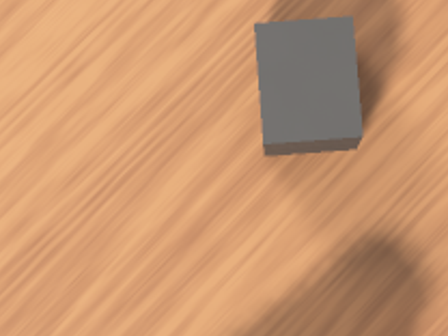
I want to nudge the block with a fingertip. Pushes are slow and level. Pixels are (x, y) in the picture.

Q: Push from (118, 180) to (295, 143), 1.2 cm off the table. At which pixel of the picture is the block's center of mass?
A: (307, 88)

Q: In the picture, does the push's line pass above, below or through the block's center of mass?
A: Below it

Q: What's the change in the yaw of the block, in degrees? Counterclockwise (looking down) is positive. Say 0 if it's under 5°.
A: 35
